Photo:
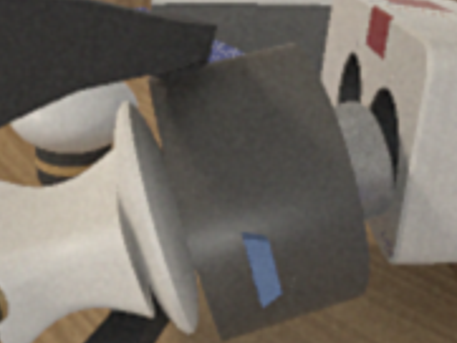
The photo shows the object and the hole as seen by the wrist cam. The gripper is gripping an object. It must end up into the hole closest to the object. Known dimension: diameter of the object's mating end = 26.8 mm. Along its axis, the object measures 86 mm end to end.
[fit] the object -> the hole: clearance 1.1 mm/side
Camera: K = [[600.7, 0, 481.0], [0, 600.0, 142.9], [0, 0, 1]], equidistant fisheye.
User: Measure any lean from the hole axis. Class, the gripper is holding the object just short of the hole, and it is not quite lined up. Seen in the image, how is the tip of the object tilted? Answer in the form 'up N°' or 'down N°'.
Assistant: up 17°
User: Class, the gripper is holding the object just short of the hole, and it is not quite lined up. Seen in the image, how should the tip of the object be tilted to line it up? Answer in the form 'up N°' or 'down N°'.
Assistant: down 17°
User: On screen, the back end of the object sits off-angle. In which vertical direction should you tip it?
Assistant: Up
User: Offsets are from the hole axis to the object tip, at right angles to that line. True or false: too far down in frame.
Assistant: True
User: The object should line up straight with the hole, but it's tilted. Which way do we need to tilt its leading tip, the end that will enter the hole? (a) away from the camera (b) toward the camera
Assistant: b
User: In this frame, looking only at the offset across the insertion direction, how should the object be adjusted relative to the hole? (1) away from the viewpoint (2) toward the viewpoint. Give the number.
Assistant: 1
